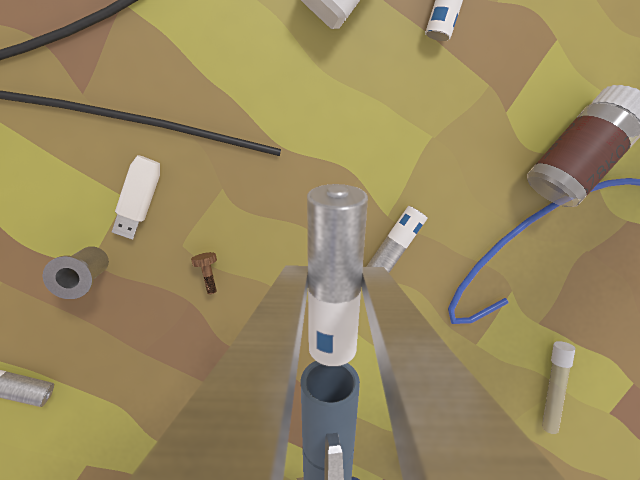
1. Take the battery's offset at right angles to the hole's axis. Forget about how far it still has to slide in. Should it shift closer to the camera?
No
